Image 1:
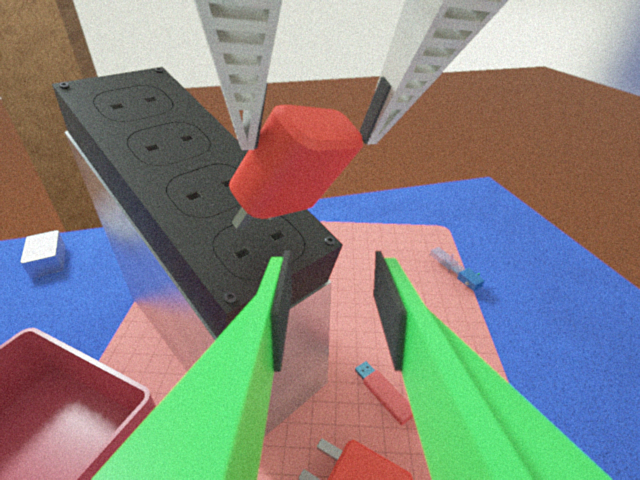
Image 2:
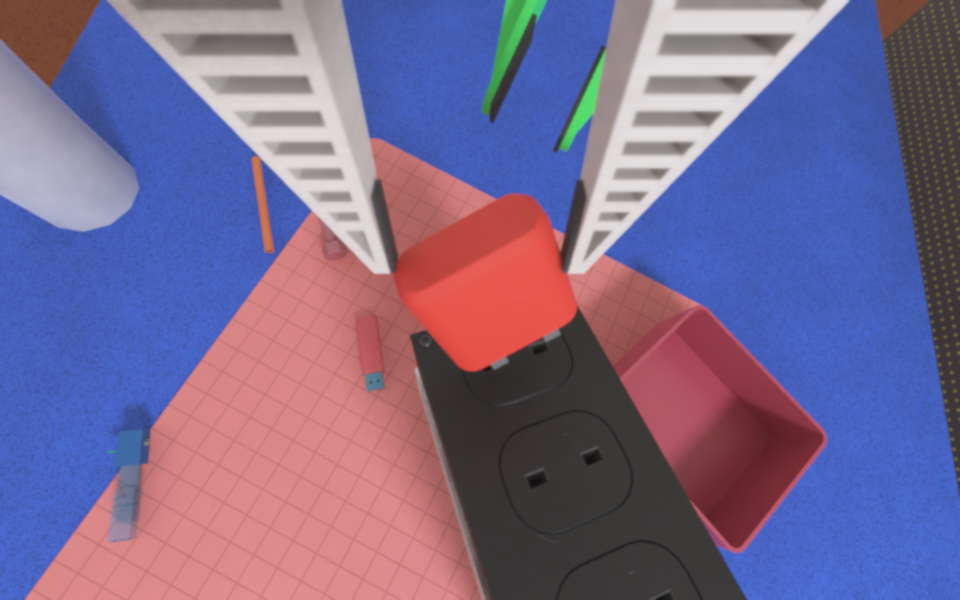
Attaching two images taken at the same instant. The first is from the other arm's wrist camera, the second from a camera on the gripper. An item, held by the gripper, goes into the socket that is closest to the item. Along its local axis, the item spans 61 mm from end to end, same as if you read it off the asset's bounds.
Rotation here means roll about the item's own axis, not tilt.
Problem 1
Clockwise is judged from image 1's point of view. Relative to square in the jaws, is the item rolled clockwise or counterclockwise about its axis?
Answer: counterclockwise
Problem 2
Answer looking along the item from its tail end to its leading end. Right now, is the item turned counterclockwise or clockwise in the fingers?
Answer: counterclockwise
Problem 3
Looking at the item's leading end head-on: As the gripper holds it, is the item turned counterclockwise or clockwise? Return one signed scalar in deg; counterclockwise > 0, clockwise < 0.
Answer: -20.3
